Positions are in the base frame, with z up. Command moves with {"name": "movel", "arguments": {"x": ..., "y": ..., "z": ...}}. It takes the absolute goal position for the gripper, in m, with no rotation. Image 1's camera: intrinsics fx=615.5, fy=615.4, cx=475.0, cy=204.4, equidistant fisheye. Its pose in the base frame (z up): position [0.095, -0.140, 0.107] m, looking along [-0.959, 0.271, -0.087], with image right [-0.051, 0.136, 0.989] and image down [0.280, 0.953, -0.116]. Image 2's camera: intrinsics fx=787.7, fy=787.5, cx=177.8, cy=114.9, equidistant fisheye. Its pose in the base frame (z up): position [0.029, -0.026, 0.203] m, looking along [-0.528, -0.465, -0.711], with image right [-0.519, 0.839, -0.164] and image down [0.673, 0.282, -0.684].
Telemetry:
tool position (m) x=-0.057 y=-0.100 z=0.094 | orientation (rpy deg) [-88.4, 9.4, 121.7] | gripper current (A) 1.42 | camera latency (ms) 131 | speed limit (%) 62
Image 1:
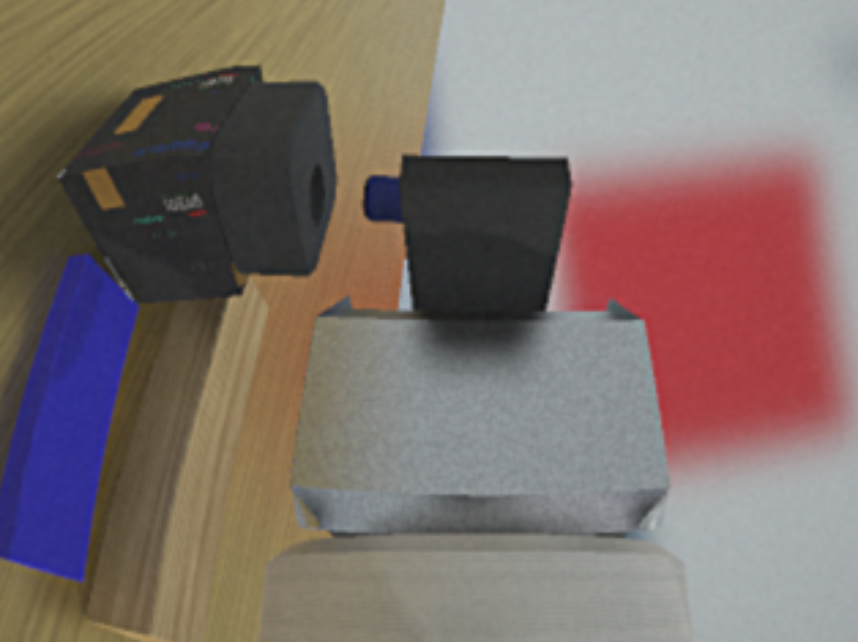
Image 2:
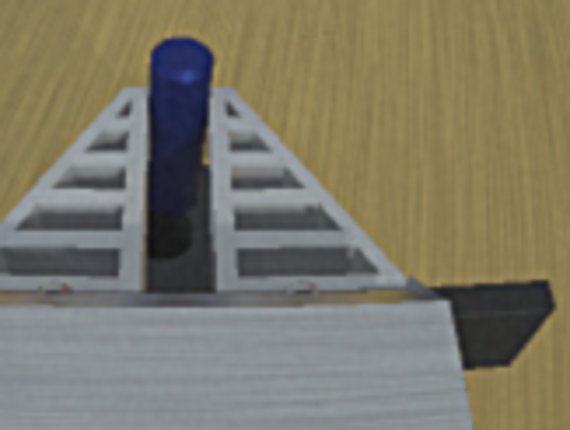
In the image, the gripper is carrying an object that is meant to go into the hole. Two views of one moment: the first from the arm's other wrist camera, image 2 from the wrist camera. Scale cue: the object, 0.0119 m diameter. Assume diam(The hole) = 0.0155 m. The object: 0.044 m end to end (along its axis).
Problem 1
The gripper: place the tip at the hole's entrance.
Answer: {"name": "movel", "arguments": {"x": -0.053, "y": -0.103, "z": 0.083}}
